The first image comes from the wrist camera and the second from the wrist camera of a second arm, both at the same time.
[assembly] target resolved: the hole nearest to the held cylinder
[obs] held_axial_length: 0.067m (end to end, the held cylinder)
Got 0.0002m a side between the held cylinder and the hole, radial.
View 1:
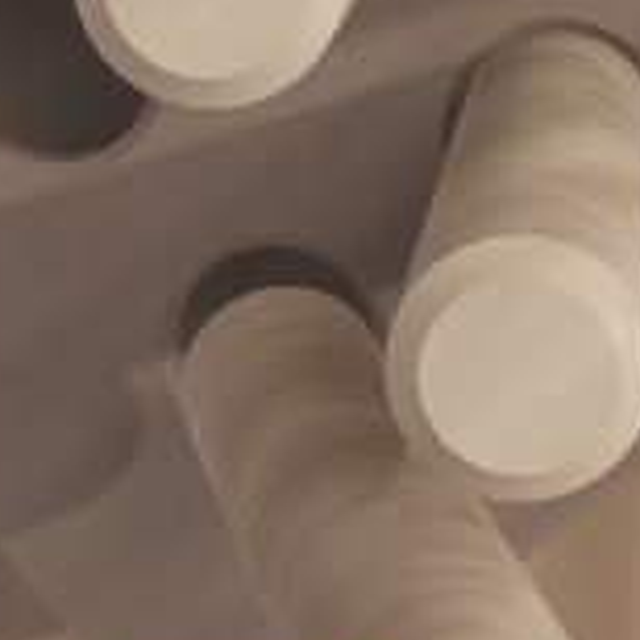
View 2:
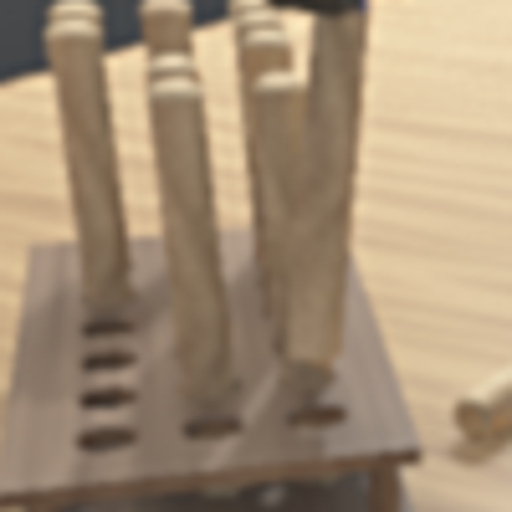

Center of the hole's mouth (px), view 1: (273, 346)
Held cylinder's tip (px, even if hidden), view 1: (279, 379)
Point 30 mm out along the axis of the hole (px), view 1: (193, 521)
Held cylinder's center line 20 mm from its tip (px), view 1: (352, 518)
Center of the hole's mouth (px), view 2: (316, 416)
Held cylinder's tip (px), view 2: (313, 360)
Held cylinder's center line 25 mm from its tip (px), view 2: (326, 197)
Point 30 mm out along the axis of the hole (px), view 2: (300, 230)
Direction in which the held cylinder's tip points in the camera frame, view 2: [-0.13, 0.96, 0.25]
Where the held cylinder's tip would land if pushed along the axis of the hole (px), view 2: (317, 413)
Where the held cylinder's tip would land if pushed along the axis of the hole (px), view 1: (299, 335)
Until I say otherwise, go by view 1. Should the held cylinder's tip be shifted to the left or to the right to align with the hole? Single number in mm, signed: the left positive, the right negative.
1
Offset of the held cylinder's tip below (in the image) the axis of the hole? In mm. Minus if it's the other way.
-1
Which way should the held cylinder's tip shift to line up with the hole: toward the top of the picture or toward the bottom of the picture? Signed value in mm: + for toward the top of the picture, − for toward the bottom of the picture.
-1
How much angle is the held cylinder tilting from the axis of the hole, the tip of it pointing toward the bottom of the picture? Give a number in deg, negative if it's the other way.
-2.4
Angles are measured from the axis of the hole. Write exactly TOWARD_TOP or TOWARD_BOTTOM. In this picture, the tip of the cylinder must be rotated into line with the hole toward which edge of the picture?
TOWARD_BOTTOM
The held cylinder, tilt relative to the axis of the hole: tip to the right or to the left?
Left
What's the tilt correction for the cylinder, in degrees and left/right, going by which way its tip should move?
12.9° right
